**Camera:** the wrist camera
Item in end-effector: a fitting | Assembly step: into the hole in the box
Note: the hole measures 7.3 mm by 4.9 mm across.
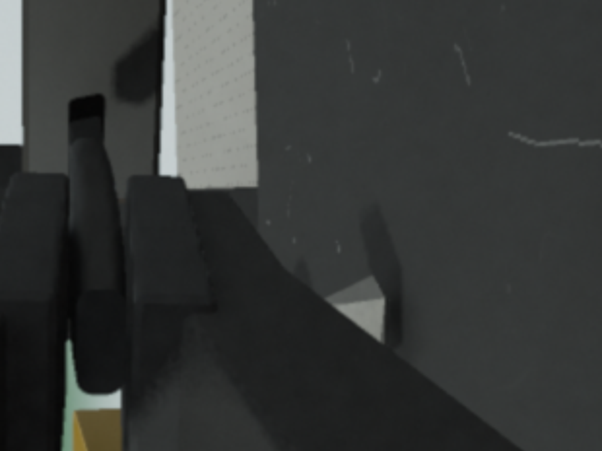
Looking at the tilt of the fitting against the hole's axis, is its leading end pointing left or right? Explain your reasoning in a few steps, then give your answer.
Leading end at (84, 141)
50 mm back along its center line: (96, 293)
If it were straight, that would be at (74, 315)
The difference has a component of 21.2 px right
At about 11.5 px/mm, that's 21.2 / 11.5 = 1.8 mm
Its back end leans asin(1.8 / 50) = 2° that way, so its leading end points left
So: Left
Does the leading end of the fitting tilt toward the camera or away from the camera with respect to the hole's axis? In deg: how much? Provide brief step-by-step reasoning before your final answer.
If it were straight, the fitting would be seen about 18° from end-on
It's seen about 15° from end-on
Its back end leans 18 - 15 = 3° toward the camera, so its leading end points away from the camera
So: 3° away
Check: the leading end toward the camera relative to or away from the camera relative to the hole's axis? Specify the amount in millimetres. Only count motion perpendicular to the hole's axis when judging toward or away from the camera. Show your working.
Leading end at (84, 141), hole at (86, 120)
Gap along the axis ≈ 8.2 mm
Pushed straight in, it lands at (85, 122)
Its miss has a component of 1.9 px away from the camera
Scale that way ≈ 7.41 px/mm
Offset = 1.9 / 7.41 = 0.3 mm
So: 0.3 mm away
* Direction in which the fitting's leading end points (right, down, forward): [-0.02, -0.34, 0.94]
